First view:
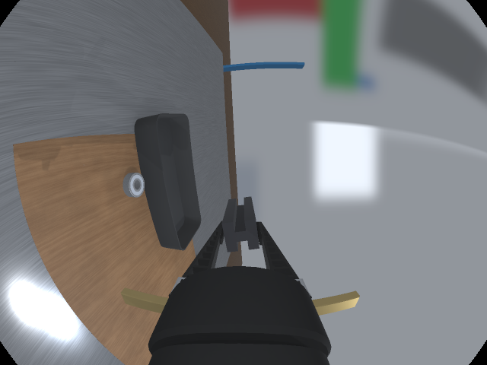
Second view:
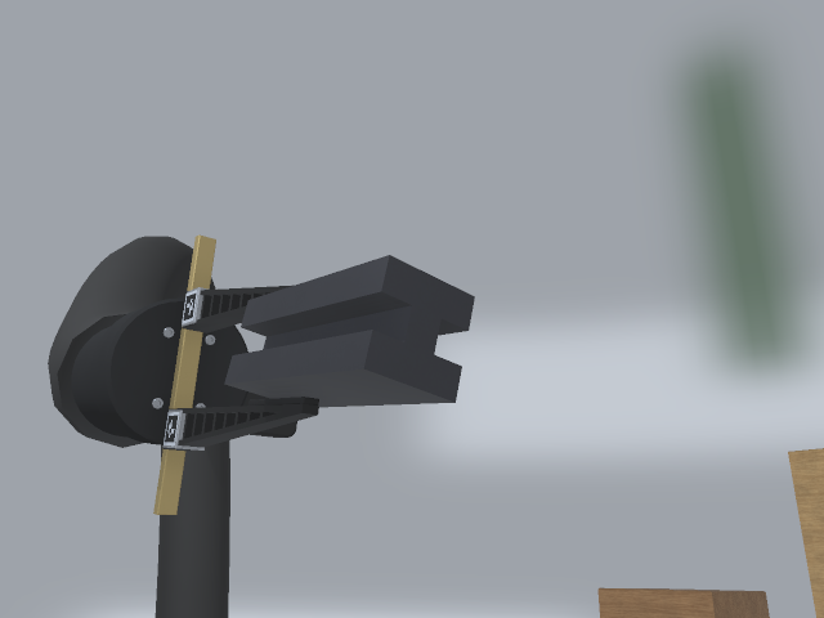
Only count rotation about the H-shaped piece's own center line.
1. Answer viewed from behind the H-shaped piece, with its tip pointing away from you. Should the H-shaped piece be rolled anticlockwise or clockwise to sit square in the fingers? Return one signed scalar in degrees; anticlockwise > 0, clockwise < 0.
-9

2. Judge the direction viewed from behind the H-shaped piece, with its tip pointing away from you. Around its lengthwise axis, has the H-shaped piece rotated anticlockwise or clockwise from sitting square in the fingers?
anticlockwise

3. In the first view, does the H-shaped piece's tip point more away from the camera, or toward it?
away

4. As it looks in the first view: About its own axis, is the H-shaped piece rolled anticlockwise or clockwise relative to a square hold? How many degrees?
anticlockwise, 9°
